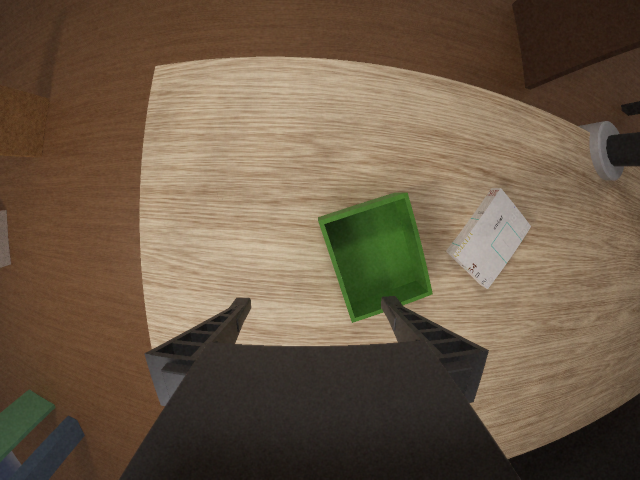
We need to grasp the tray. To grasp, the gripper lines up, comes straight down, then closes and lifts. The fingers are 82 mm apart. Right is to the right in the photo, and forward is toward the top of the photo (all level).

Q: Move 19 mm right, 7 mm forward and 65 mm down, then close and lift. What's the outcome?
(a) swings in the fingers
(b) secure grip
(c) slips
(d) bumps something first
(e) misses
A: e

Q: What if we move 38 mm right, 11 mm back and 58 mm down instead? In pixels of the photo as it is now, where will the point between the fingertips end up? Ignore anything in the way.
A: (361, 289)

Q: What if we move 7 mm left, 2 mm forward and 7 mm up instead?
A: (304, 305)

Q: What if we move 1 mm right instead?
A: (317, 303)

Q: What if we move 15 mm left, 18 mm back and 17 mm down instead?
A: (294, 318)
